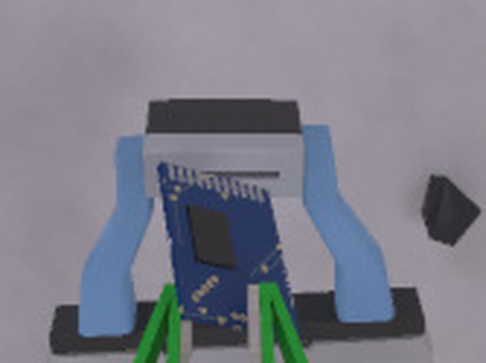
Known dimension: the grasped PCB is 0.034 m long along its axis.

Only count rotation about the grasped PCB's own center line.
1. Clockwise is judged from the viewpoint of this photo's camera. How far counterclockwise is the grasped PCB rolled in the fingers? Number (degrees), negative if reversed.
-32

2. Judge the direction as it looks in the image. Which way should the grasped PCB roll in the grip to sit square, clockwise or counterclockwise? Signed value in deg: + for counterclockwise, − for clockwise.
32
